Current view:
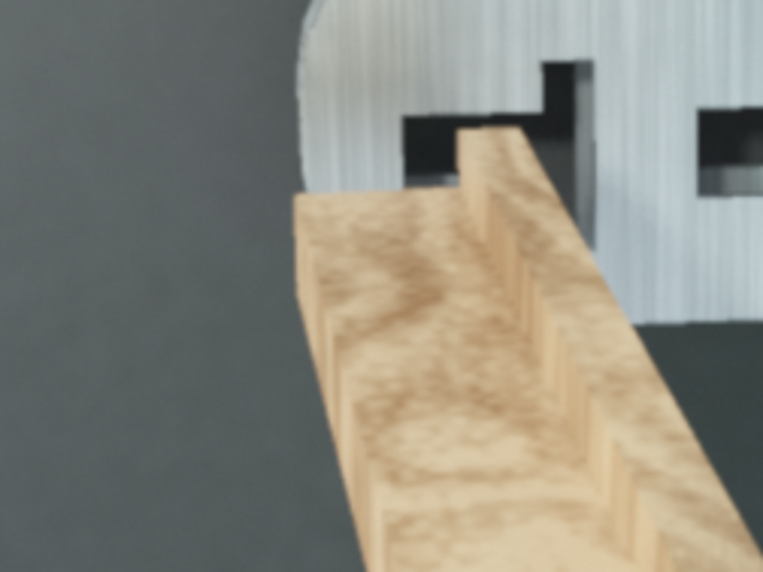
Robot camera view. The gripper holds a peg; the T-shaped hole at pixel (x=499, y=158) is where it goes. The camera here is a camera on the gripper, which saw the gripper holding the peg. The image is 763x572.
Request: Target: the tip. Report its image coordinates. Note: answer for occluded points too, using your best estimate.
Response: (406, 235)
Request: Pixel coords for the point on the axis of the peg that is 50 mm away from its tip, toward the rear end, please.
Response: (497, 472)
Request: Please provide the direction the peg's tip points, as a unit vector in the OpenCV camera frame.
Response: [-0.22, -0.43, 0.88]
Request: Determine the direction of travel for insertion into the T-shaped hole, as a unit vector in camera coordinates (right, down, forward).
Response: [-0.14, -0.30, 0.94]
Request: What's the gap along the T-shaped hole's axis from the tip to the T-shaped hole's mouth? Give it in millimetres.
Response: Unclear when looking along the axis: about 22 to 49 mm. A look from the side would settle it.
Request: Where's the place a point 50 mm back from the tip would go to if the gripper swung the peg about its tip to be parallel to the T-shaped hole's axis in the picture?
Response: (444, 384)
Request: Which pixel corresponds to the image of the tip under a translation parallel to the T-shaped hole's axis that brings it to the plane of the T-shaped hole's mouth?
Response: (388, 163)
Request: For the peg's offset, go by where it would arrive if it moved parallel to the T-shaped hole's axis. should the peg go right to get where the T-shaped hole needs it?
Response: yes
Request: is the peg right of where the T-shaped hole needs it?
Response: no
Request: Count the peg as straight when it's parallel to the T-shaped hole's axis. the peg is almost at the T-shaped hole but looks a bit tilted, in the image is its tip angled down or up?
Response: its tip is angled up.
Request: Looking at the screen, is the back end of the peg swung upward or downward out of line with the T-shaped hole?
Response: downward
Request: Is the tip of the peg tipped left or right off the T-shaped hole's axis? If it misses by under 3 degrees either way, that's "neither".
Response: left
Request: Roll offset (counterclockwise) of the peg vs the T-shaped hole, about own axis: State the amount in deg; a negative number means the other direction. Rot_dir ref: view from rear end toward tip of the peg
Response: 0
